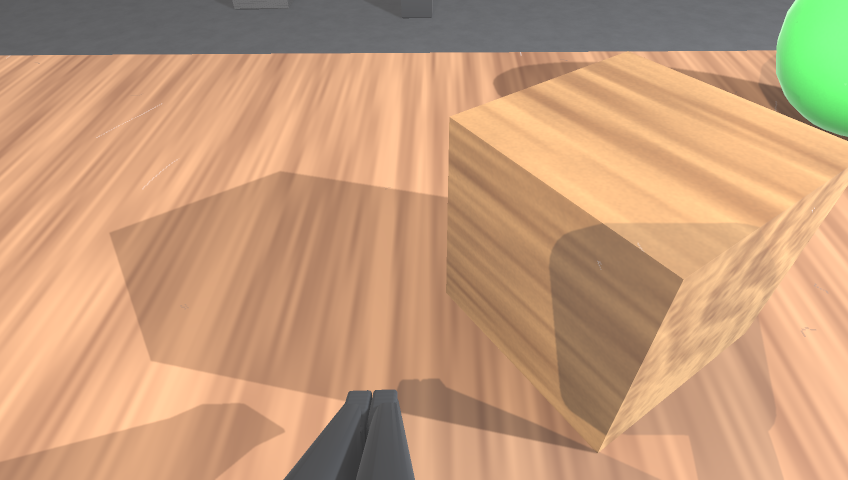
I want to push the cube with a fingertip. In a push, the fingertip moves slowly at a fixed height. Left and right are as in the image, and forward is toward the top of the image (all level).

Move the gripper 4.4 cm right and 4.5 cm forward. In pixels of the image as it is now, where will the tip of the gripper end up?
[554, 244]

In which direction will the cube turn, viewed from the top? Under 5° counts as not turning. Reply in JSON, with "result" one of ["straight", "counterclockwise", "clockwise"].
{"result": "clockwise"}
